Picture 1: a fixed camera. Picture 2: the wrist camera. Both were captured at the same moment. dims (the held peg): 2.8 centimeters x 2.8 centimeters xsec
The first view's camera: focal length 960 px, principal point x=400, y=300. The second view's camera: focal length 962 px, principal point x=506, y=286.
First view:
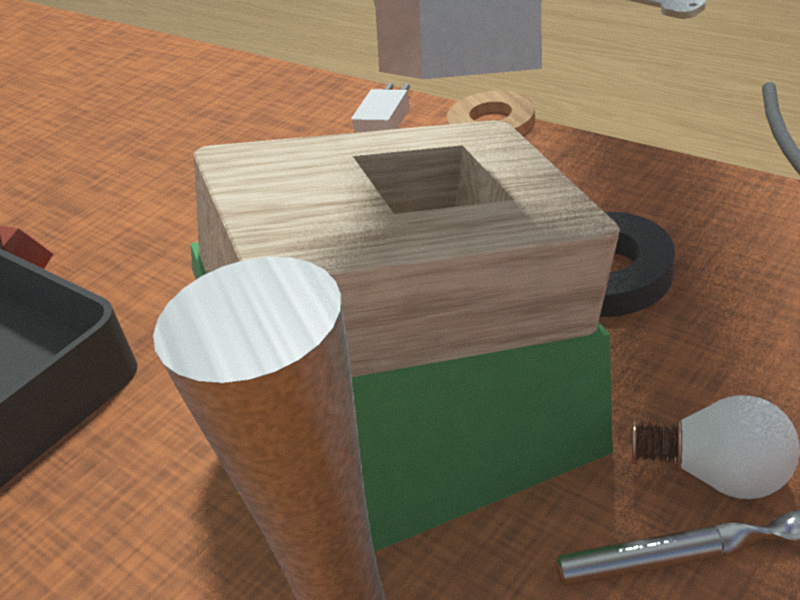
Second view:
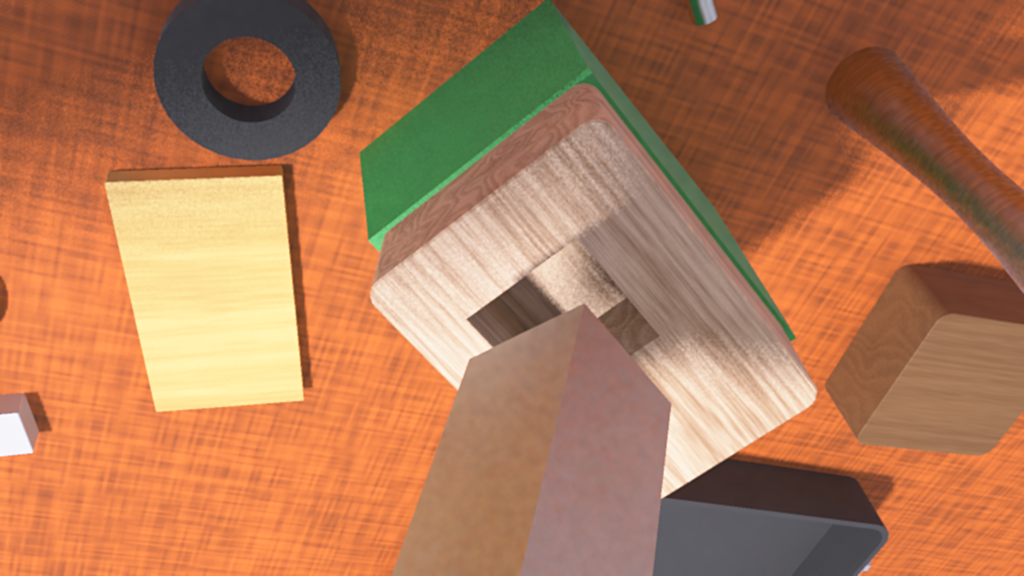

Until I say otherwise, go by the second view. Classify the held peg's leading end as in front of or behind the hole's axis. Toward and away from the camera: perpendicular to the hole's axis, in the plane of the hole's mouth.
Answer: In front

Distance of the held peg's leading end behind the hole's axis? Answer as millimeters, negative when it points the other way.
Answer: -3.5

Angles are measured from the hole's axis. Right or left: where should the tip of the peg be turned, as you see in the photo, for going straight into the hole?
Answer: left

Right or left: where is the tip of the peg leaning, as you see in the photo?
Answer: right

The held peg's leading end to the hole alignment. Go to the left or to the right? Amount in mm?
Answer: 0.4 mm right

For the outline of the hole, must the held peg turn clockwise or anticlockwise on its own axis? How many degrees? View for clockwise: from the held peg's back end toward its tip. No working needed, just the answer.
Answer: 1 degree anticlockwise

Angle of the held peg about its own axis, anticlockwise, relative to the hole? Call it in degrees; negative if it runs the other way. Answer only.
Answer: -1

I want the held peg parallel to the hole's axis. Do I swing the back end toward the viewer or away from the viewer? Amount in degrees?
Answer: 10 degrees toward

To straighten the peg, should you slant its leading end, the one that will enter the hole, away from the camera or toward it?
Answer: away
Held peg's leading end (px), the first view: x=457, y=70
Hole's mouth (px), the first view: x=430, y=177
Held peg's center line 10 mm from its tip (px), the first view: x=455, y=24
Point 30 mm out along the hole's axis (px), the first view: x=443, y=57
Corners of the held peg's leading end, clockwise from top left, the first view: x=379, y=71, x=487, y=62, x=542, y=68, x=422, y=79
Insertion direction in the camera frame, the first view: [-0.07, 0.82, 0.56]
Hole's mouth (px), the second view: x=563, y=327
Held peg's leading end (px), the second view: x=569, y=381
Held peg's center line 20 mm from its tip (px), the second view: x=551, y=459
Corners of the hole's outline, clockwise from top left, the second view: x=465, y=319, x=577, y=238, x=659, y=335, x=551, y=409
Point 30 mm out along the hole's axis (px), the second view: x=574, y=403
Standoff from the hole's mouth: 27.4 mm
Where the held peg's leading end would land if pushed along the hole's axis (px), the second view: x=559, y=313
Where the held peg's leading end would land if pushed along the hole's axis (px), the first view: x=445, y=178

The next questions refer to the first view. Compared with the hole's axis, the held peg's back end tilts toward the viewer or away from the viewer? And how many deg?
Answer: 16 degrees away
